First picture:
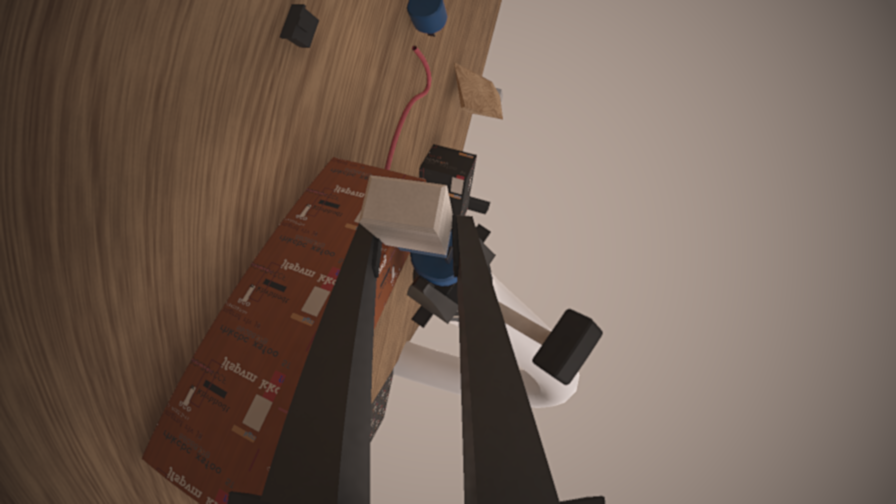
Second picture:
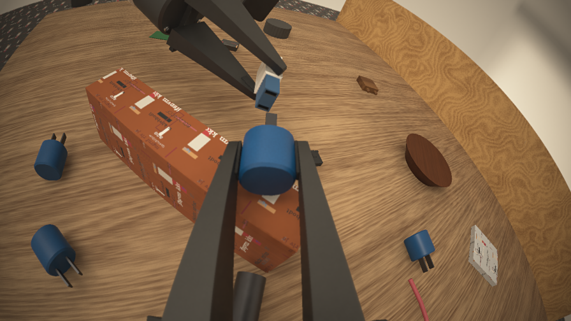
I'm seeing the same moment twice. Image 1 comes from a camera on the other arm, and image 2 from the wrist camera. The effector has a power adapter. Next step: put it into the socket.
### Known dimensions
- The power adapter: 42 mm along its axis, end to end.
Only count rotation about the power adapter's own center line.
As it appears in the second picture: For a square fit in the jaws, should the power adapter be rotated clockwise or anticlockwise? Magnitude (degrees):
anticlockwise, 12°
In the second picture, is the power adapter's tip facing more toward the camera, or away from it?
away
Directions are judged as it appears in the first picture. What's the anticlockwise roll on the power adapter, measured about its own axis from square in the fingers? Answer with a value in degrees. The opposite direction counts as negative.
12
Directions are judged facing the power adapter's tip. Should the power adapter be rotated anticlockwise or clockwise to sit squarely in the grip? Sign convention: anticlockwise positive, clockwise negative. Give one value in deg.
-12
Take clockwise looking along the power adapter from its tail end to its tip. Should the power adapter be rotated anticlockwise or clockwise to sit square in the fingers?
anticlockwise
